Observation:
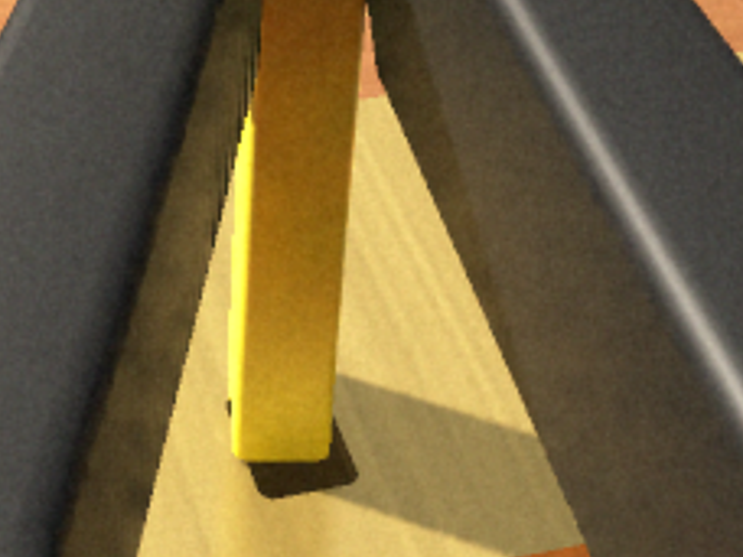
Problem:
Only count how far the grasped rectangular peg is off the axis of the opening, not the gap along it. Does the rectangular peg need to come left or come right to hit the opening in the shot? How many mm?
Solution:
Right, 1 mm
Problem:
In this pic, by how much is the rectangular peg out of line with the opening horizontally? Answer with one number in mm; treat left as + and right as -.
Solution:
+1 mm
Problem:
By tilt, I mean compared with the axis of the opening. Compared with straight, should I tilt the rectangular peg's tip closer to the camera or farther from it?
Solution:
Closer to the camera.
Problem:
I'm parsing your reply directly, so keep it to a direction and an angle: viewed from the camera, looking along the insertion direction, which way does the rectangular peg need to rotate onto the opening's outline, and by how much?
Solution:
counterclockwise 13°
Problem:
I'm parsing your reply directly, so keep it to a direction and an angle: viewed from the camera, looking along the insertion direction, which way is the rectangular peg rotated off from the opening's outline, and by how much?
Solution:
clockwise 13°
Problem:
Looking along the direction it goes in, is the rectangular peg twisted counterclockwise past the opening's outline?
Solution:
No.
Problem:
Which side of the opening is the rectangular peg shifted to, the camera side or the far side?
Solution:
The far side, 2 mm.
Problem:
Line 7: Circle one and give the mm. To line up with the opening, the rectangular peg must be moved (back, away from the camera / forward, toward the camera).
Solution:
Forward, toward the camera, 2 mm
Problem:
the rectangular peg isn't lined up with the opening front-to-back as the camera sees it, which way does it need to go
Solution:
forward, toward the camera
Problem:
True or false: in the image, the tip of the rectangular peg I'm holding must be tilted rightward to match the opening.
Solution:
True
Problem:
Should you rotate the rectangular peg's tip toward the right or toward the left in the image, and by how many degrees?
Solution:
Toward the right, 2°
